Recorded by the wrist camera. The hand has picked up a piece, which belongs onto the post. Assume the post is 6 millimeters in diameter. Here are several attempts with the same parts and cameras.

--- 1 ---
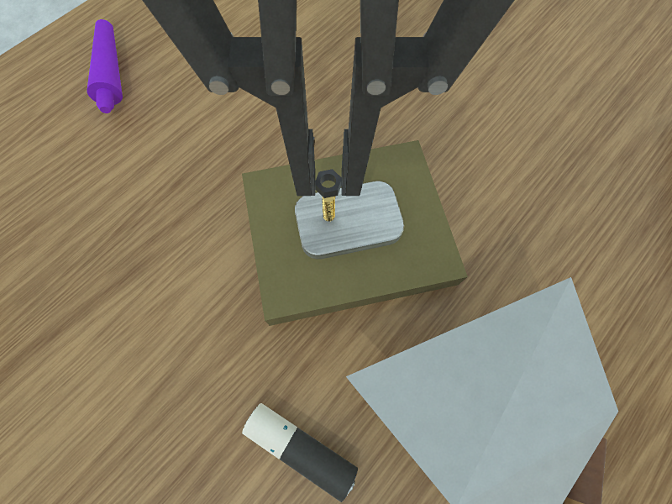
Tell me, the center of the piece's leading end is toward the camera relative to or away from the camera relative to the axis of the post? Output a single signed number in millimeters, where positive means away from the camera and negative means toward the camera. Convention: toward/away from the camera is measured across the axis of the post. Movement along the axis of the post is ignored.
-2
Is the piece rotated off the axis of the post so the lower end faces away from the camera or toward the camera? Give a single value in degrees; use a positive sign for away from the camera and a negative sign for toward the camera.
1
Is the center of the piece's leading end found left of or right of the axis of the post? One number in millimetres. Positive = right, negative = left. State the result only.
0
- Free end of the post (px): (328, 195)
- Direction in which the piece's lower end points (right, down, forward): [0.03, 0.34, 0.94]

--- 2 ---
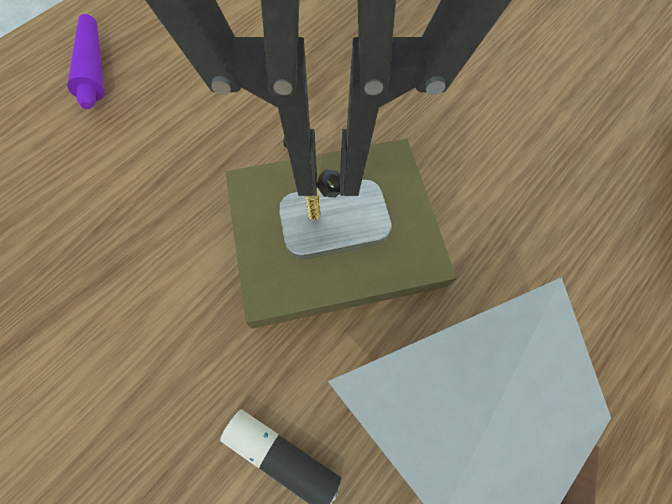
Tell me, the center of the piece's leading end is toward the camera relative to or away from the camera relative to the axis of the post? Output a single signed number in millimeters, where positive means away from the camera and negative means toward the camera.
-1
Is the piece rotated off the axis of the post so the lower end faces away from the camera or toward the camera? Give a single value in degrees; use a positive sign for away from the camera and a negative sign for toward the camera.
2
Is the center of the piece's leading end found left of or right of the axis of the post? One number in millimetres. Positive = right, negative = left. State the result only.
6
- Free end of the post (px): (312, 193)
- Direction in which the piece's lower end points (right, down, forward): [-0.51, 0.31, 0.80]

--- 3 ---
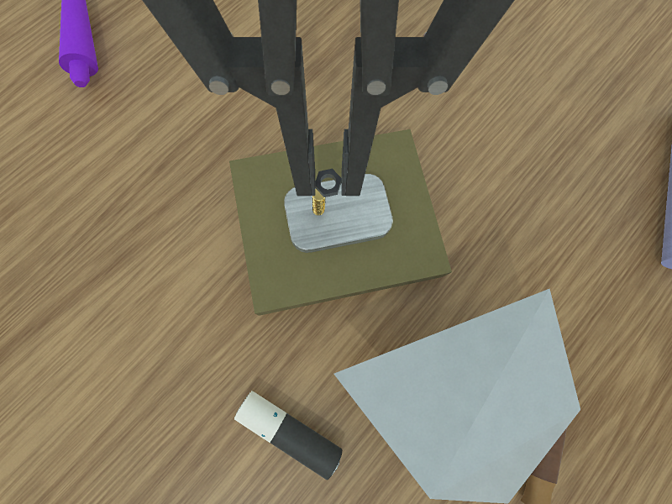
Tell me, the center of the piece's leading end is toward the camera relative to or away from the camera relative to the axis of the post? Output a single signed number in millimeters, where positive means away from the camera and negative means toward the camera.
0
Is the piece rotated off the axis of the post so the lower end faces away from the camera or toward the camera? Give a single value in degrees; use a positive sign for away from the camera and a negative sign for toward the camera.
8
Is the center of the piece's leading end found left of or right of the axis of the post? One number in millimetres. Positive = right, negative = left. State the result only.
4
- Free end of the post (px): (319, 194)
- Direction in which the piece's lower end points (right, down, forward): [0.02, 0.10, 0.99]

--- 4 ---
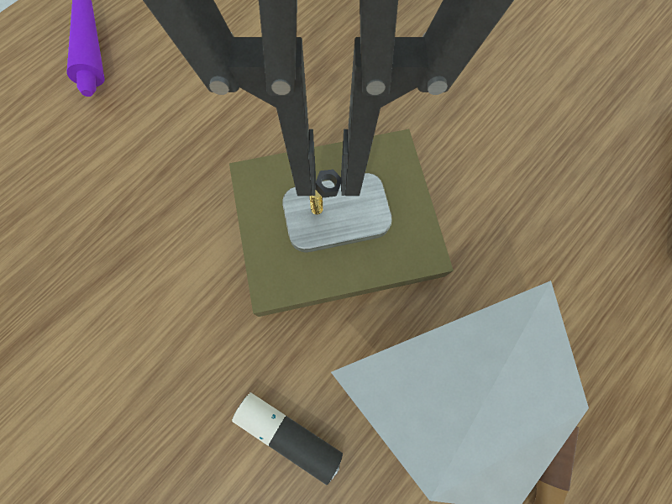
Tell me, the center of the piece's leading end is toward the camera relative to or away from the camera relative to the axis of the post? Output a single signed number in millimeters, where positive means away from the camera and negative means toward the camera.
-3
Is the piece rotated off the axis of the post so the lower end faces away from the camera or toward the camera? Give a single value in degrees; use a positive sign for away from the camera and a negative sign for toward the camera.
-1
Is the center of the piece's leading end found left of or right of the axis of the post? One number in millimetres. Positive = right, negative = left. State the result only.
5
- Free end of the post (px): (315, 191)
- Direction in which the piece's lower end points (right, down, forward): [-0.15, 0.29, 0.94]

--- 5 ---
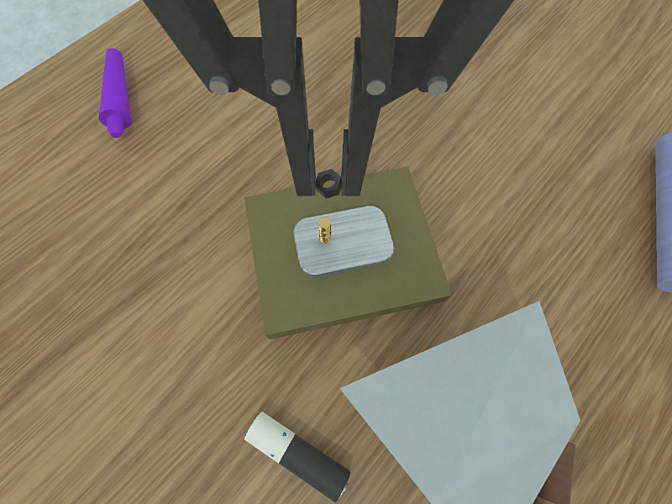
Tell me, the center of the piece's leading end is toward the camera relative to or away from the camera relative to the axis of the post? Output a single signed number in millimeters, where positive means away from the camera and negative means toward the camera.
1
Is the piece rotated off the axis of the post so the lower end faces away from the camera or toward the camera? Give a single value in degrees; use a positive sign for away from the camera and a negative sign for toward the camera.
1
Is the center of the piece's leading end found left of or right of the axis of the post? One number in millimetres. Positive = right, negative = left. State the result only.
2
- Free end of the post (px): (324, 222)
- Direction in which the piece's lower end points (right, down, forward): [0.20, 0.34, 0.92]

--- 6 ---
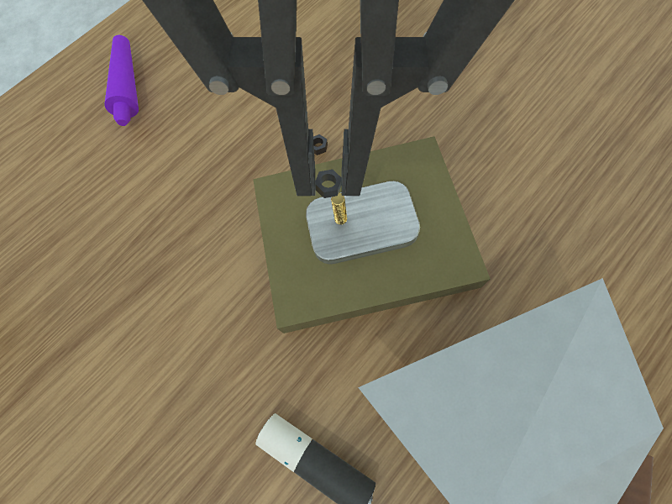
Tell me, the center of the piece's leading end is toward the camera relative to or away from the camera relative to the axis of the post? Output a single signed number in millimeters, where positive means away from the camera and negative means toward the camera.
2
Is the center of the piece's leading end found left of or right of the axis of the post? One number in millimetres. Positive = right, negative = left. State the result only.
-3
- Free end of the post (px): (337, 198)
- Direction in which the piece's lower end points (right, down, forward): [0.00, 0.36, 0.93]

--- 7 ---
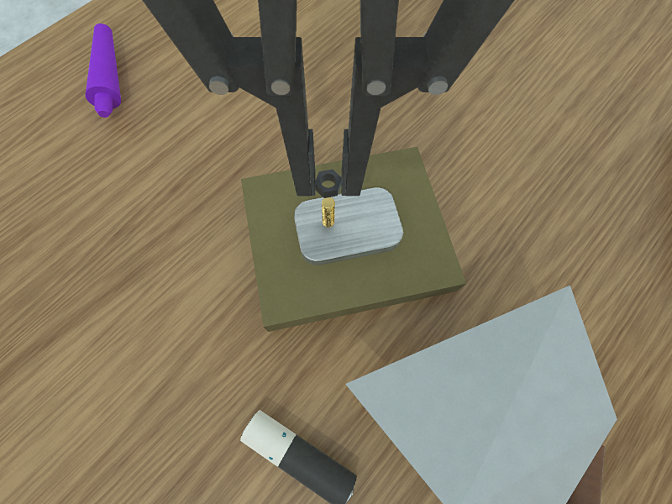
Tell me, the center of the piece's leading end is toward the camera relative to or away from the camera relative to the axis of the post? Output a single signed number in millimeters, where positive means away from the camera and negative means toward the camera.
0
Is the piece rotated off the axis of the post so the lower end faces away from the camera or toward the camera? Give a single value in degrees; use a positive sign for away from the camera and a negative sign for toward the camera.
0
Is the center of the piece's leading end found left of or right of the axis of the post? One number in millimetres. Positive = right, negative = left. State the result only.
0
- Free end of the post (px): (328, 202)
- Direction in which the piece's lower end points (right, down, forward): [0.00, 0.36, 0.93]

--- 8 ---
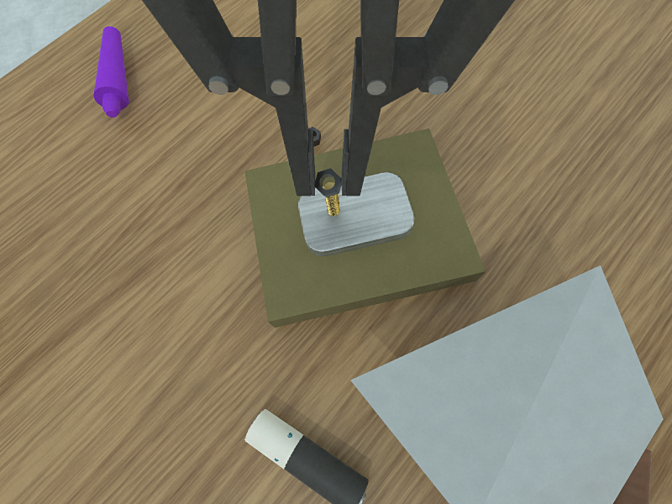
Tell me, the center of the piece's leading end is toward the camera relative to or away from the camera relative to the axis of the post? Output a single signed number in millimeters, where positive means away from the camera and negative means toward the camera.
0
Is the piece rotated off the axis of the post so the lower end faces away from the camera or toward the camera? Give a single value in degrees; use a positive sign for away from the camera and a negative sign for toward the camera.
19
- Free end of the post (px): (330, 187)
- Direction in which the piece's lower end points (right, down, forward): [0.22, 0.02, 0.98]
